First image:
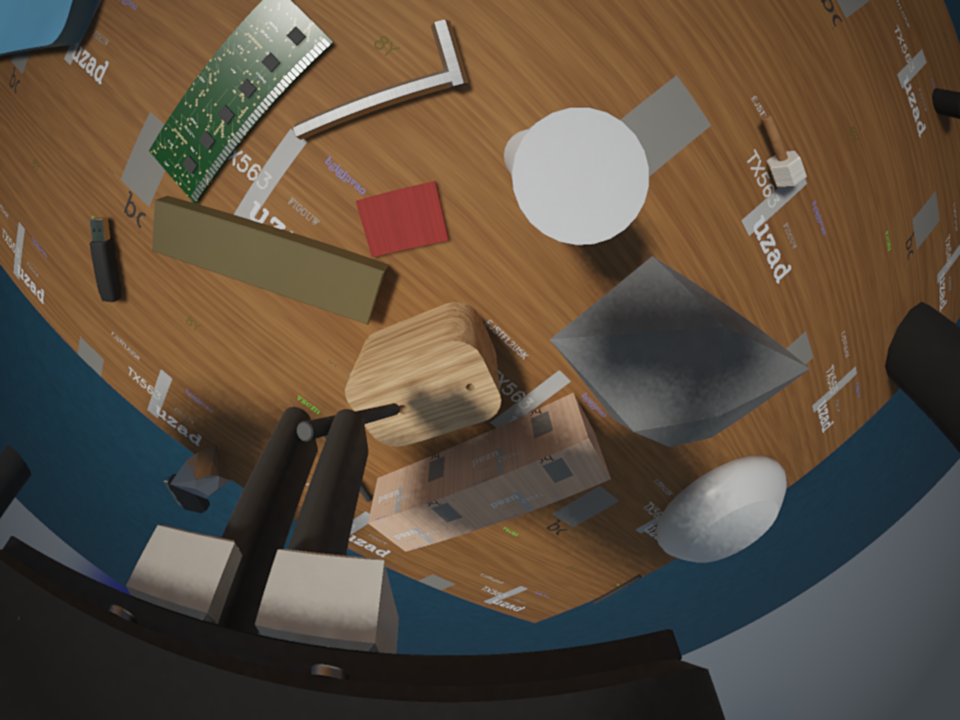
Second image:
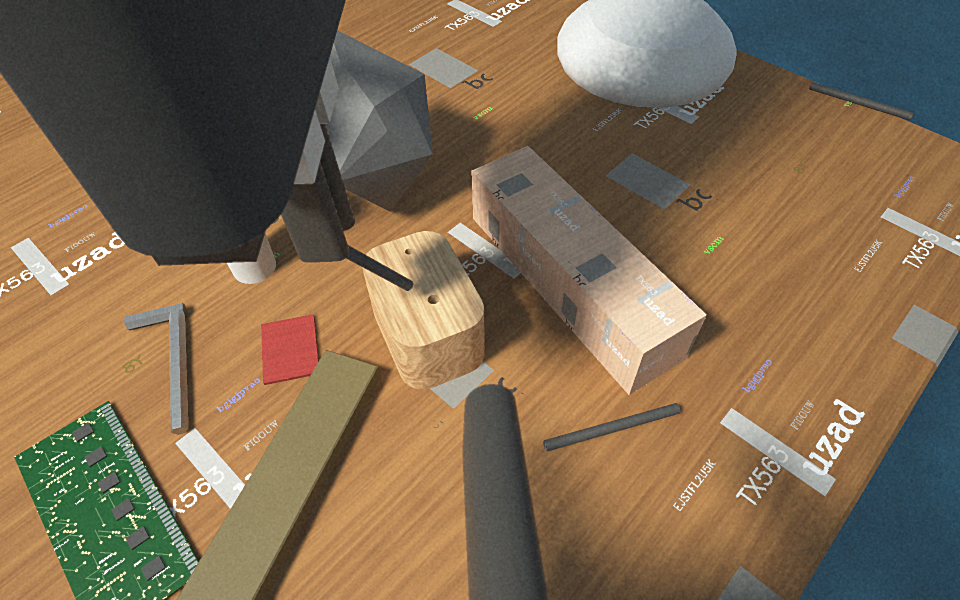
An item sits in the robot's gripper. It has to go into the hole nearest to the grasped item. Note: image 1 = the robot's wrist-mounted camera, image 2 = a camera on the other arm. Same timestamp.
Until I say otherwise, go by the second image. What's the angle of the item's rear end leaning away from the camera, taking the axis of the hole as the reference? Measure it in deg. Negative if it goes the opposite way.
-7
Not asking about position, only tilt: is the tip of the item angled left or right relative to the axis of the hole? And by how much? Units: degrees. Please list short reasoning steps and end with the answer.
Tip at x=409, y=285
30 mm back along its center line: x=356, y=256
If it were straight, that would be at x=400, y=234
The difference has a component of 47.5 px left
At about 2.81 px/mm, that's 47.5 / 2.81 = 16.9 mm
Its rear end leans asin(16.9 / 30) = 34° that way, so its tip points right
So: right, 34 degrees
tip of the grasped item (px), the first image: x=394, y=409
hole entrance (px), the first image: x=403, y=409
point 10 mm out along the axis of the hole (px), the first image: x=399, y=426
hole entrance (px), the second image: x=433, y=299
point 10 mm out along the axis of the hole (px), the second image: x=431, y=284
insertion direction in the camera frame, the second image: [0.02, 0.60, 0.80]
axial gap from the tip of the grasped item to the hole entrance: 10.6 mm
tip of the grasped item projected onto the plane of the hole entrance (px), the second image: x=412, y=301
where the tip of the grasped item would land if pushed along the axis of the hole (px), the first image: x=398, y=391
